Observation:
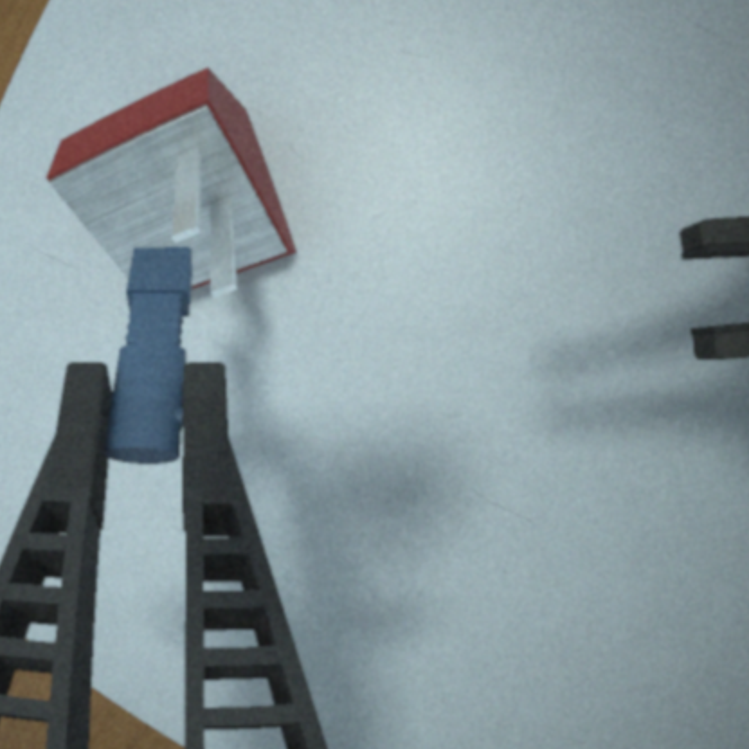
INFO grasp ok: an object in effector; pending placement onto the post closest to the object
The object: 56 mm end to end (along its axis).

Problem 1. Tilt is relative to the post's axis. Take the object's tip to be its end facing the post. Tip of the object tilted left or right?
Right

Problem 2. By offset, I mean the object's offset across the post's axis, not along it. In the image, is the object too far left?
Yes

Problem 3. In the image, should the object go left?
No

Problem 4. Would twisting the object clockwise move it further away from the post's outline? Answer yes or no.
Yes

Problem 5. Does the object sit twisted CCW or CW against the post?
It sits twisted 25° CW.

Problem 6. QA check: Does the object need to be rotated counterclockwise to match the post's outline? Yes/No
Yes
